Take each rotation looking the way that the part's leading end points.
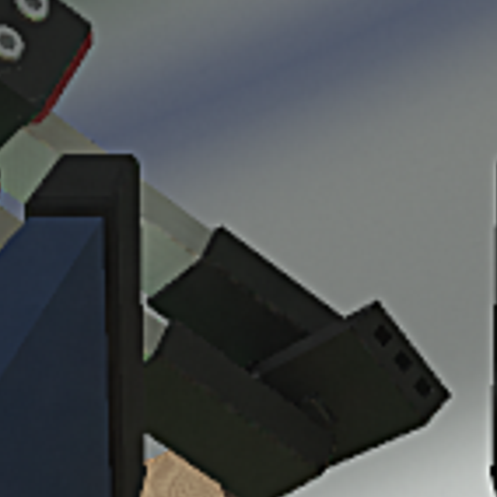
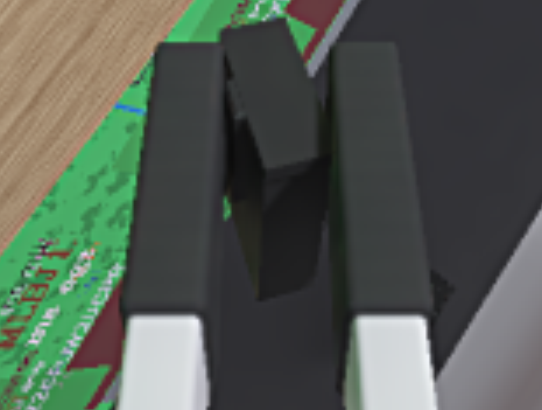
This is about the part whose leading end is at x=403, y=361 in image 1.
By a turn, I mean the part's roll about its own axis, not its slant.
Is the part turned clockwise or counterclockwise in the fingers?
Counterclockwise
